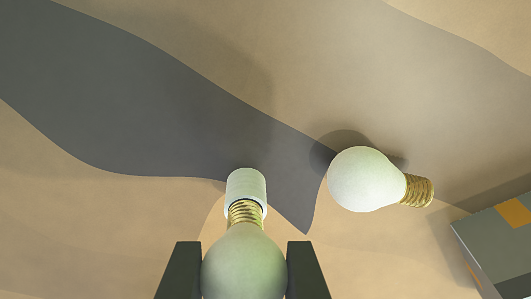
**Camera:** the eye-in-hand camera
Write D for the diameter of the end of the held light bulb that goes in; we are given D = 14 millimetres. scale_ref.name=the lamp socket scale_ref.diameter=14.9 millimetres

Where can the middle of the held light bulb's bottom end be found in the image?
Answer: (245, 212)
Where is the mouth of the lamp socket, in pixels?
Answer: (245, 211)
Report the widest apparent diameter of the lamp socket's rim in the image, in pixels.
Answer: 35 px
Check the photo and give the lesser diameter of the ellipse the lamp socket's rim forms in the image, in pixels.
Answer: 25 px
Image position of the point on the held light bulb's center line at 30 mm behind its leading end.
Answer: (244, 273)
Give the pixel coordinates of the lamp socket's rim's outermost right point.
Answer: (263, 211)
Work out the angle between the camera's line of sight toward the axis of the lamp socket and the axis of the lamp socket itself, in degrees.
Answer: 44.2°
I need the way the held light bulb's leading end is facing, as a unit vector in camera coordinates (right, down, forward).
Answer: [-0.05, -0.47, 0.88]
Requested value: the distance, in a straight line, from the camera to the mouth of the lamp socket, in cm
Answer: 13.6 cm
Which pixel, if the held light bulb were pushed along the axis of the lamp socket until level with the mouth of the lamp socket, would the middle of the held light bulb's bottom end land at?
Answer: (245, 203)
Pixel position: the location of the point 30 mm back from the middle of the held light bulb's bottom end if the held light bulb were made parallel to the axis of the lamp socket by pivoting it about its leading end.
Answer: (243, 279)
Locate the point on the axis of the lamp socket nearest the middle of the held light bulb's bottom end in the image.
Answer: (245, 220)
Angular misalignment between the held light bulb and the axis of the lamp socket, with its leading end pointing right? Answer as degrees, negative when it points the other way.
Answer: -0.4
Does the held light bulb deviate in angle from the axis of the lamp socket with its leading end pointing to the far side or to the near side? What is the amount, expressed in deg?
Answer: Far side, 5.8°
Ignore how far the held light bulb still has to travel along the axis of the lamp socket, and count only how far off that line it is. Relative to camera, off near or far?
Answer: Near
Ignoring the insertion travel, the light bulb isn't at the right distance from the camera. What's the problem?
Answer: It's too close to the camera.
